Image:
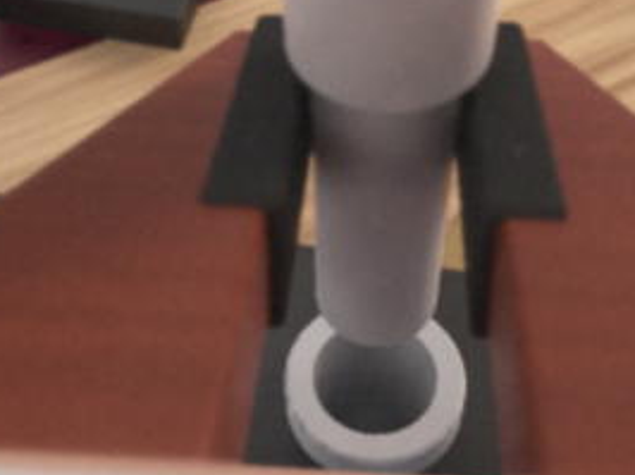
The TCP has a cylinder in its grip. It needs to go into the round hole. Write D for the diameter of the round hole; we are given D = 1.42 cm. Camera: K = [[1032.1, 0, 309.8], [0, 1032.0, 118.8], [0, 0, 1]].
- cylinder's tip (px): (376, 293)
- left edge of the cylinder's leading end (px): (316, 290)
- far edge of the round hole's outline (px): (376, 321)
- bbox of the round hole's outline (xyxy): [312, 321, 437, 434]
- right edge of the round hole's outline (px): (437, 379)
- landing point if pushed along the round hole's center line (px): (374, 348)
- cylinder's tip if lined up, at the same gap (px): (376, 321)
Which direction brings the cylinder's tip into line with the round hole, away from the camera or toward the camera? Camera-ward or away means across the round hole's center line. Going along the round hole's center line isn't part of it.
toward
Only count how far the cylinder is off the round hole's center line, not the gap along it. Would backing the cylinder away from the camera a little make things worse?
Yes
